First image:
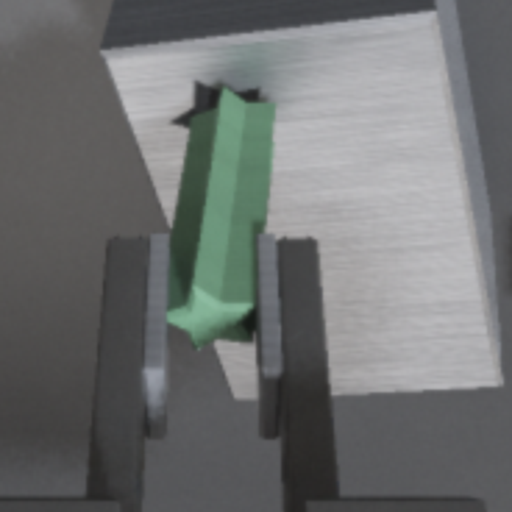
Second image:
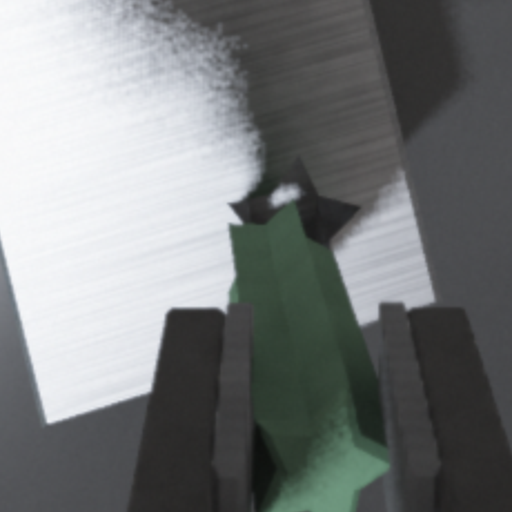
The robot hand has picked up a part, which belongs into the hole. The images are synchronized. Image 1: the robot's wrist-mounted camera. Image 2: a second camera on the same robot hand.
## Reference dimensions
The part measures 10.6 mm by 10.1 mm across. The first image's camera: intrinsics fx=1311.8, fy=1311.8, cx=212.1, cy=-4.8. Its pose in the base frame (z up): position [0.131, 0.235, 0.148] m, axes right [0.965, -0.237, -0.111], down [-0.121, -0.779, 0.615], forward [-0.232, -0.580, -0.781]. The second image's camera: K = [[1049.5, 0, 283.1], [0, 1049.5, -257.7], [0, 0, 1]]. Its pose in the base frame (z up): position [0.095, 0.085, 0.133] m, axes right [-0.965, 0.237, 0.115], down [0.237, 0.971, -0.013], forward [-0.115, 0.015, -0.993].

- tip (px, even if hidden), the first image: (238, 117)
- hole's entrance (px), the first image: (223, 117)
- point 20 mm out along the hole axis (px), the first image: (204, 243)
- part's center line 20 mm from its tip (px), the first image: (220, 245)
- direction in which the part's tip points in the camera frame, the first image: [0.11, -0.62, 0.78]
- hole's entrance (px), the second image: (293, 227)
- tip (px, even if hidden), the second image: (274, 252)
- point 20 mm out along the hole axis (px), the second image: (325, 343)
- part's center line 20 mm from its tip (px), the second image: (303, 376)
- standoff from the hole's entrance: 1.5 mm
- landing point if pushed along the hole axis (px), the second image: (273, 245)
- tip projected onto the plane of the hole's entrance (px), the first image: (239, 108)

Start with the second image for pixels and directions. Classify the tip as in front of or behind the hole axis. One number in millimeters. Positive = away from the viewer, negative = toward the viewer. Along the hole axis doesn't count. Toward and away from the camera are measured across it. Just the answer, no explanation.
1.1

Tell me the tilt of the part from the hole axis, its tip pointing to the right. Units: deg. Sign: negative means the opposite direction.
0

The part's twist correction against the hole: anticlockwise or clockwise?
The twist correction is anticlockwise.

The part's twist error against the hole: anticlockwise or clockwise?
The twist error is clockwise.

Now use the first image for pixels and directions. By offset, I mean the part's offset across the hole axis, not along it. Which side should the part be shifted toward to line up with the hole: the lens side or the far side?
the far side
